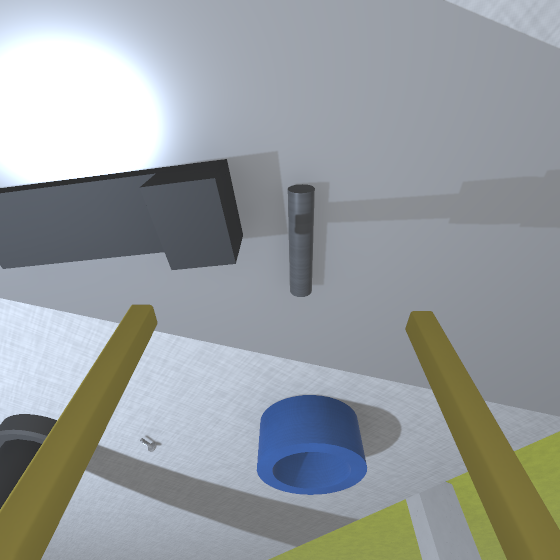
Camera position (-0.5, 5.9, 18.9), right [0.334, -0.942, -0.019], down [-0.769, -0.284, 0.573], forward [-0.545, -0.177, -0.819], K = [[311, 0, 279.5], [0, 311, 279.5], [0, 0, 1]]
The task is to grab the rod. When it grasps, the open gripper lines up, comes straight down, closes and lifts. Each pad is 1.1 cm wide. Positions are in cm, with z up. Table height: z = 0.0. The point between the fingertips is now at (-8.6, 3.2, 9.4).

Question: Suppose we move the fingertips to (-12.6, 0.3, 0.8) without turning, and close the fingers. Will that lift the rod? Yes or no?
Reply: Yes

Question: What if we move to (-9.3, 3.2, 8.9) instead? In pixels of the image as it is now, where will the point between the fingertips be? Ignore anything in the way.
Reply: (276, 320)

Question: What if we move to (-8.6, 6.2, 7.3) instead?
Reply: (218, 268)

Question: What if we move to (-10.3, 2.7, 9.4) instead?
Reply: (277, 345)

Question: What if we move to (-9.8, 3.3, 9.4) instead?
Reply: (268, 335)

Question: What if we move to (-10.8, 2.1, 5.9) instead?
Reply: (286, 308)

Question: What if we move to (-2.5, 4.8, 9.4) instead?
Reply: (299, 155)

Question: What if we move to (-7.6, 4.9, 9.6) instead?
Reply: (245, 289)
